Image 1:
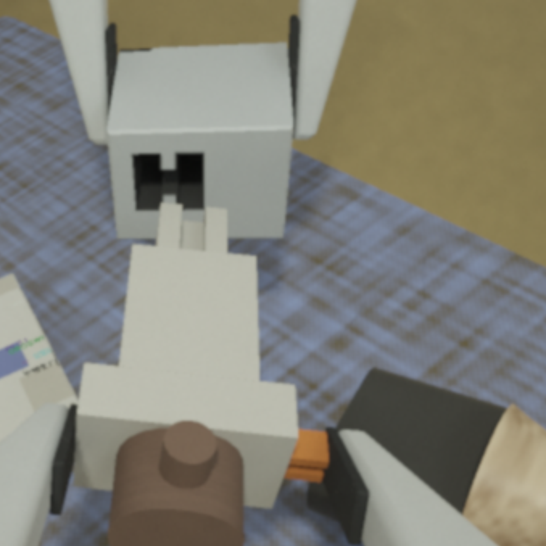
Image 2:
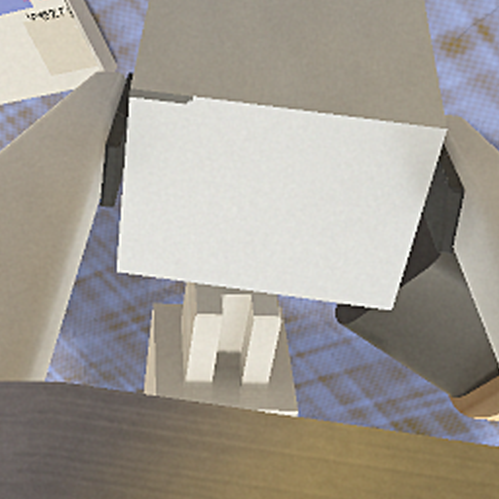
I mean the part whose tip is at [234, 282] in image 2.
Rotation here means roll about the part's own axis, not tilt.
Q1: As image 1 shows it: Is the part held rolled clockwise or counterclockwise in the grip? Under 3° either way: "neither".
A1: neither
